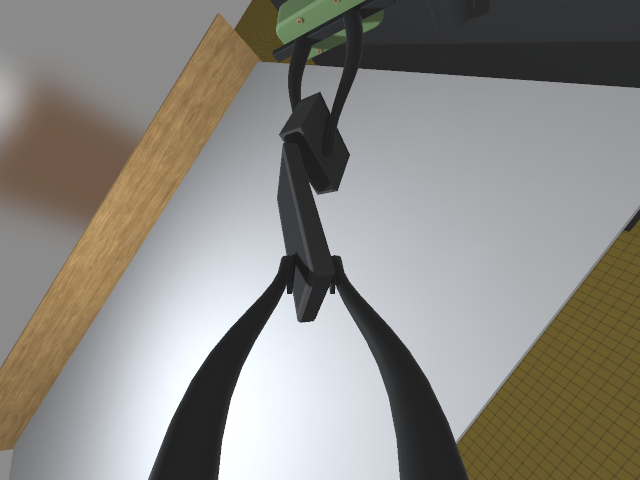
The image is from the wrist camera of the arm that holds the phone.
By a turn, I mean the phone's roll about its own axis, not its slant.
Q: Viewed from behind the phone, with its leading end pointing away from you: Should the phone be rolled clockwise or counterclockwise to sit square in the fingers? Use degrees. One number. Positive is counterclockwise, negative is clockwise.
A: 11
